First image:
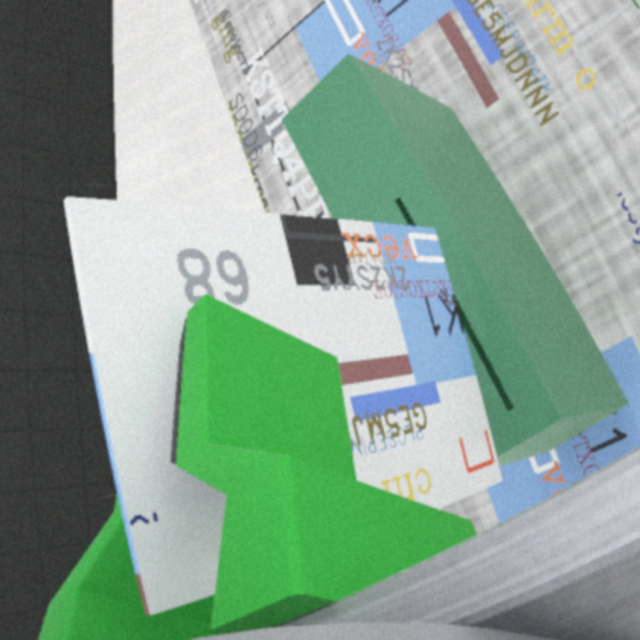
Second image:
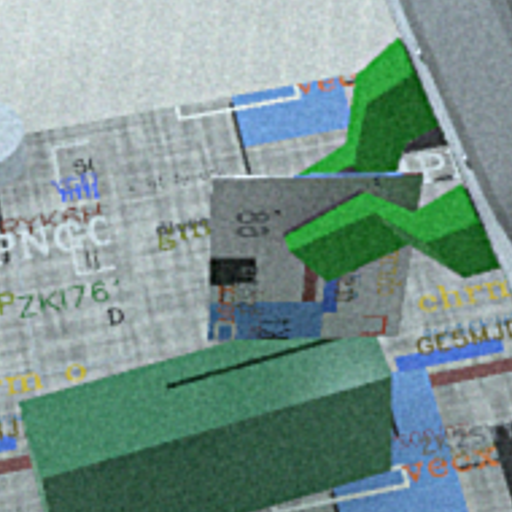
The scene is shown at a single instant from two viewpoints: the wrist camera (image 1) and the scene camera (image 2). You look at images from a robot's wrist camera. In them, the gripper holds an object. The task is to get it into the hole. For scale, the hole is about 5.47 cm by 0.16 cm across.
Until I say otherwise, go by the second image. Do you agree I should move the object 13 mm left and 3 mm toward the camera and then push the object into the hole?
No. Tilt the object's back end 3° left and 5° away from the camera, pivoting on its tip. Twist it 15° counterclockwise, as seen from its back end. Then make that move, and guide it straight in.
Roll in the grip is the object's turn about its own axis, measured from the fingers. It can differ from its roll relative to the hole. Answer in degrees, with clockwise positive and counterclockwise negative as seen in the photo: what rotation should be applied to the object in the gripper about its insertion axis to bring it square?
-15°
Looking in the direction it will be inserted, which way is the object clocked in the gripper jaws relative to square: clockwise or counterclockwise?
Clockwise
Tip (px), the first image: [468, 352]
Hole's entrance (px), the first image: [451, 298]
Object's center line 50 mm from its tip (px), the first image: [301, 376]
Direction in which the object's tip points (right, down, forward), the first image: [0.72, 0.00, 0.69]
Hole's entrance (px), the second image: [258, 360]
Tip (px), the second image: [303, 337]
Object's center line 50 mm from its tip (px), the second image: [311, 247]
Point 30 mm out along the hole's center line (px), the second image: [254, 301]
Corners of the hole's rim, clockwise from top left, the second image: [167, 384], [345, 332], [347, 337], [169, 388]
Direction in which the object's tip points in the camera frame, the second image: [-0.06, 0.52, 0.85]
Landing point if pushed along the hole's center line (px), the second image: [303, 347]
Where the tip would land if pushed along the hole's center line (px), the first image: [480, 353]
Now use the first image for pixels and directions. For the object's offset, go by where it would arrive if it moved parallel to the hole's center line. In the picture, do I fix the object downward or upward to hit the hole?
Fix it upward in the picture.
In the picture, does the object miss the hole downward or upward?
It misses downward in the picture.
